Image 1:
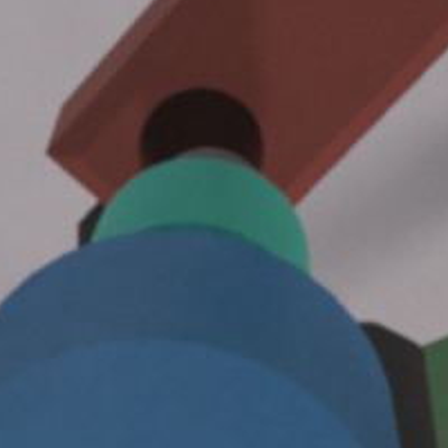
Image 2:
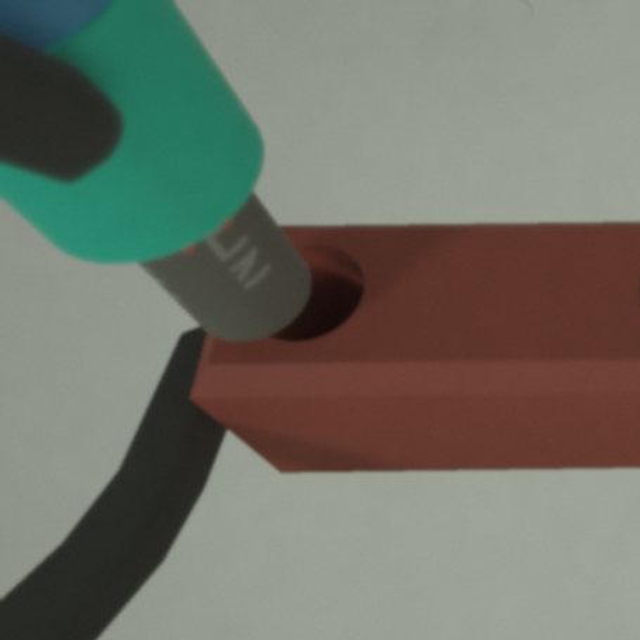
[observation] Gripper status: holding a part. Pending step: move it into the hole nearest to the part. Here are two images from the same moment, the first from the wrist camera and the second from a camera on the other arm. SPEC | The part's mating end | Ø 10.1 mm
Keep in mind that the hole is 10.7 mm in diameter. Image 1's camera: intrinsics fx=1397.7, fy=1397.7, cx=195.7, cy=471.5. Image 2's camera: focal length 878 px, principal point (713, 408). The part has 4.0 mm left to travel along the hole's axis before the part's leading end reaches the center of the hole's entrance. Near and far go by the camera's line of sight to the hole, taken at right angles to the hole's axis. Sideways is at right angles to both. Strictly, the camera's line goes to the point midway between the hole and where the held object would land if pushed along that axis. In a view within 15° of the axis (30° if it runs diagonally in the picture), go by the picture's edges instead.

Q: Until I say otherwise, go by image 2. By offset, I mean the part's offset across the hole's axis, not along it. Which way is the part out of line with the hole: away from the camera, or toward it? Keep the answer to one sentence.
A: It is out of line toward the camera.
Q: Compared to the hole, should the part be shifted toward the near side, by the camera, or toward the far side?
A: Toward the far side, 0.7 mm.
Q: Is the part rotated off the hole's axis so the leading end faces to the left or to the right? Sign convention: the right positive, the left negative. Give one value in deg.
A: 0
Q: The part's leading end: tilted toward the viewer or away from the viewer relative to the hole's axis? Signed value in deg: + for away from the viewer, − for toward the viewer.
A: -3
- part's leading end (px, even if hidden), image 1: (208, 206)
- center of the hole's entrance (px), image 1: (201, 151)
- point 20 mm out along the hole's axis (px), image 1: (204, 221)
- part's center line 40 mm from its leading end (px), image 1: (179, 406)
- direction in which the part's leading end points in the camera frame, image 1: [0.05, -0.46, 0.89]
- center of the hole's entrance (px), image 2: (306, 292)
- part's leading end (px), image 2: (255, 295)
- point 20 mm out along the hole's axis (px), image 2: (192, 140)
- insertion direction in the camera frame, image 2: [0.00, 0.43, 0.90]
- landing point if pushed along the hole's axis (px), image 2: (276, 318)
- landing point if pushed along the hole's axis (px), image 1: (208, 193)
